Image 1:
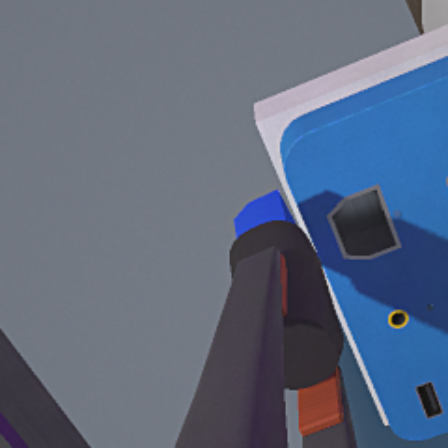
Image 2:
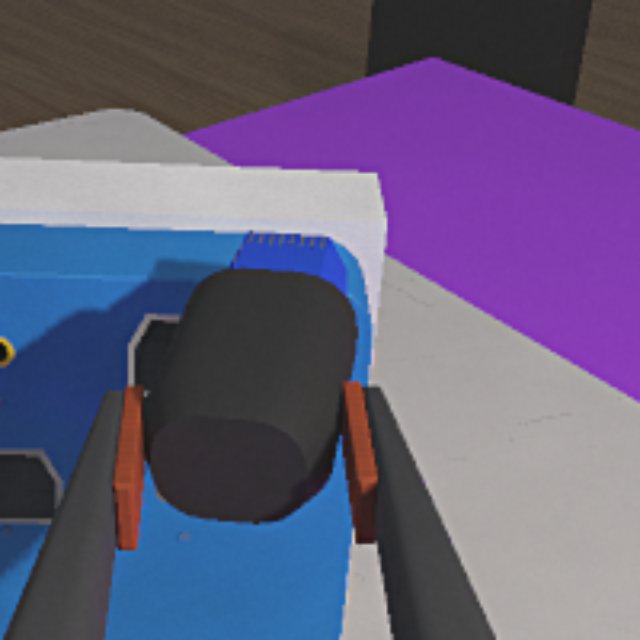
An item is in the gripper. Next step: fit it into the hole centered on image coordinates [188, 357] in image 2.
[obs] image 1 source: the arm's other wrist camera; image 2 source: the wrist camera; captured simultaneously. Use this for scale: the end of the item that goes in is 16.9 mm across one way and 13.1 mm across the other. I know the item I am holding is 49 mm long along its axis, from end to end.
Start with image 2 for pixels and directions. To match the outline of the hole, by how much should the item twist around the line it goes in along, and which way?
Clockwise, 3°.

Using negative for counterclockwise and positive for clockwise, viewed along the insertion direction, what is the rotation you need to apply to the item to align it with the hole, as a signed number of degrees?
+3°

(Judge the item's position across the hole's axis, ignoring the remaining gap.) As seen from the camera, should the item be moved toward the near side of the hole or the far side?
far

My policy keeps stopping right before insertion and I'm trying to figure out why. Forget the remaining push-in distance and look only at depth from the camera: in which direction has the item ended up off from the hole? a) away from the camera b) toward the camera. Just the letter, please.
b

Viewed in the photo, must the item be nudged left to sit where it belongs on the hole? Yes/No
Yes

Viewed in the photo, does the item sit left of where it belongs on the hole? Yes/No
No

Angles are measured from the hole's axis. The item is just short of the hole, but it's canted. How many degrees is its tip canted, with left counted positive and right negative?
-10°

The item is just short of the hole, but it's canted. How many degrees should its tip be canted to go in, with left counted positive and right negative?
+10°

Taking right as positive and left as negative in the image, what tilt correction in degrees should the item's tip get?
-10°
